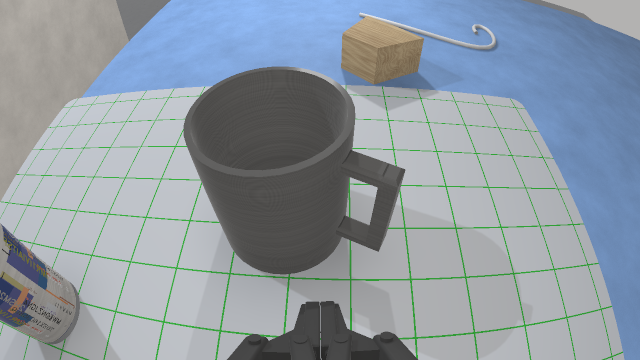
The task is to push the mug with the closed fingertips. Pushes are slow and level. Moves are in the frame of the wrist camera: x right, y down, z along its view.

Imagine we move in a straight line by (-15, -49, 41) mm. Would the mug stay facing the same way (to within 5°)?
Yes.

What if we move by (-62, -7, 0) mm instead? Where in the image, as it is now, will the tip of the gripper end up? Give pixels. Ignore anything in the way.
(178, 301)

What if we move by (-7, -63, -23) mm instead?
(299, 169)

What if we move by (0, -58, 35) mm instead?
(320, 183)
